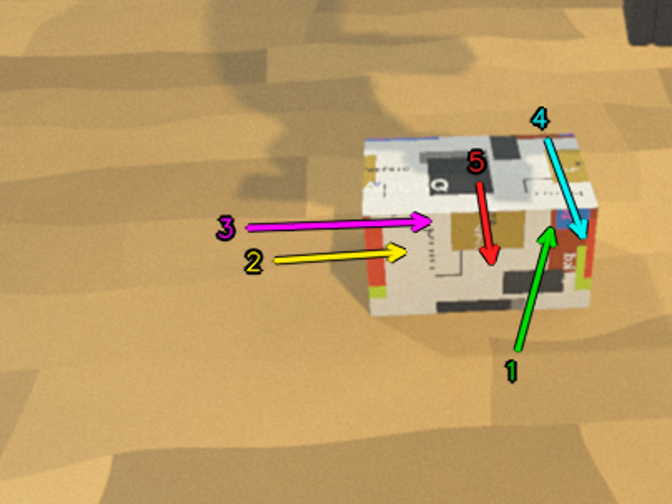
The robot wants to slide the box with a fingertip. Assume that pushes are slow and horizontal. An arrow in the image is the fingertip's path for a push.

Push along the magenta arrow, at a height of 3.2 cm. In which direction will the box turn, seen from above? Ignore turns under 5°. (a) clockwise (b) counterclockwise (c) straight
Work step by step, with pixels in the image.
The push goes from (249, 227) to (427, 221).
In the image, it goes mostly right.
The center of mass is at (475, 222). Projected to the push's height, it's at (475, 185).
The push's line passes below the center of mass.
Pushing right, below the center of mass, turns it counterclockwise.
Answer: b
